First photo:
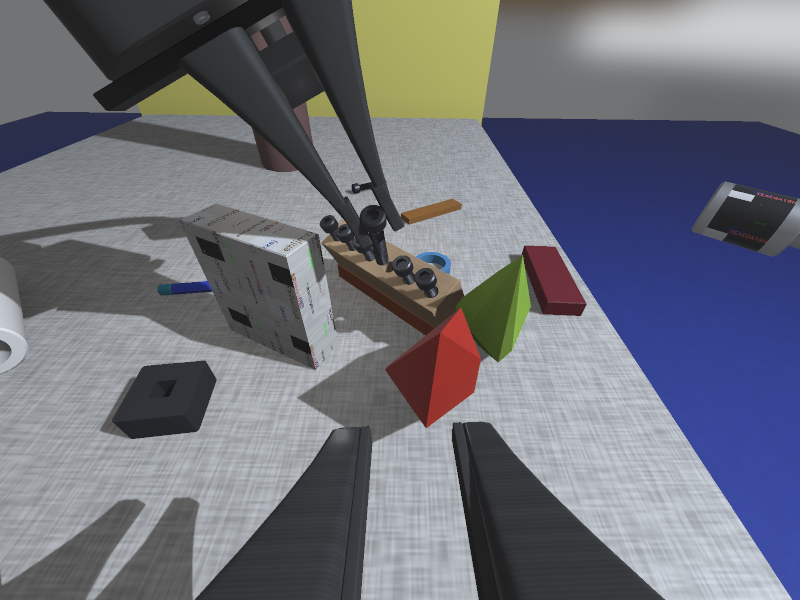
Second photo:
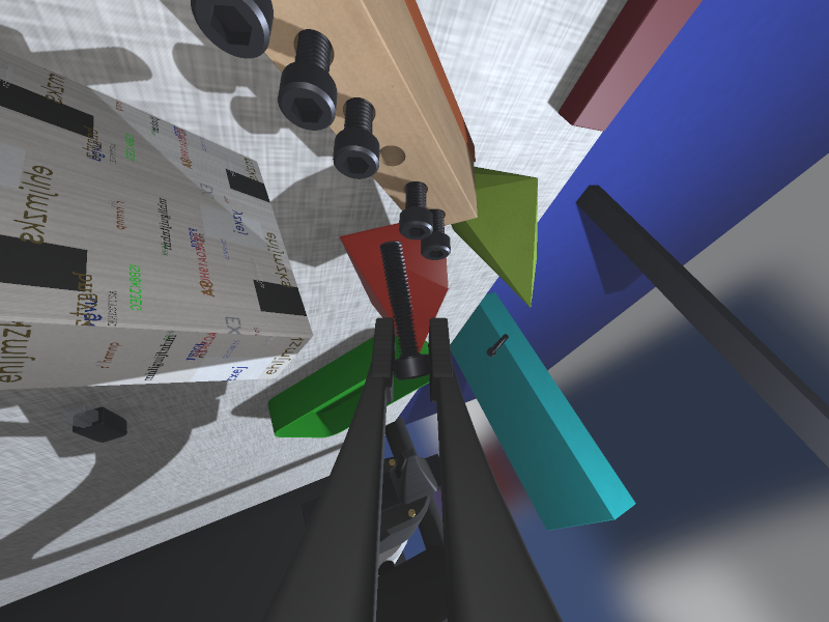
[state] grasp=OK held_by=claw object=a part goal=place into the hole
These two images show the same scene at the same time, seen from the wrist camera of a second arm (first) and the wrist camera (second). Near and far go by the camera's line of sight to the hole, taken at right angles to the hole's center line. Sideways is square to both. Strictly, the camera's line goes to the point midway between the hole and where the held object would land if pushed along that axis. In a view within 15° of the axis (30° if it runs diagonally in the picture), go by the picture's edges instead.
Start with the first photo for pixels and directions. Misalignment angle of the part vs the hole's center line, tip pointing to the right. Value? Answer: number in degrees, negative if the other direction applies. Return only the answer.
-9

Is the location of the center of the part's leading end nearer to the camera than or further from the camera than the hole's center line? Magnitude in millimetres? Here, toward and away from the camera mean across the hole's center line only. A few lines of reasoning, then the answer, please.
The first photo: tip at (382, 260), hole at (389, 266)
The second photo: tip at (390, 244), hole at (391, 156)
Let g be the gap along the axis, d the offset away from the first photo's camera, and s the offset to the right in the first photo
s ≈ -1.6 mm
In the first photo it looks 5.7 mm out along the axis: 0.64 g + 0.77 d = 5.7
In the second photo it looks 28.0 mm out along the axis: 0.74 g - 0.67 d - 0.09 s = 28.0
Solving: g = 25.3 mm, d = -13.6 mm
=> nearer, 13.6 mm

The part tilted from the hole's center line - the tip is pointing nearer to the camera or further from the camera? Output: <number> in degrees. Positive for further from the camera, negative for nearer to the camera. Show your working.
Tip at (382, 260)
30 mm back along its center line: (376, 233)
If it were straight, that would be at (362, 227)
The difference has a component of 10.2 px nearer to the camera
At about 1.34 px/mm, that's 10.2 / 1.34 = 7.6 mm
Its rear end leans asin(7.6 / 30) = 15° that way, so its tip points further from the camera
=> 15
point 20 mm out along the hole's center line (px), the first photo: (378, 249)
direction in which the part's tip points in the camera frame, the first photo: [0.04, 0.35, 0.93]
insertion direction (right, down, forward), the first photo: [0.30, 0.47, 0.83]
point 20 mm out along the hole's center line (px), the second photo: (390, 207)
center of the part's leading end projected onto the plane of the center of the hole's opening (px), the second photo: (391, 183)
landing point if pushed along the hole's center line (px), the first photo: (395, 281)
